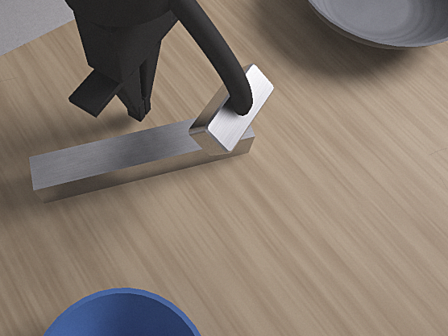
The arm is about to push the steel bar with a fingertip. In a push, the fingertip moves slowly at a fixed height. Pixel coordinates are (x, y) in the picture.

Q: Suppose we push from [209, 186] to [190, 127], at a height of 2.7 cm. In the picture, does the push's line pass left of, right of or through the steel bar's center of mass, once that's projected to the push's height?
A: Right of it

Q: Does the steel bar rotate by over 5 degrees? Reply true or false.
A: true
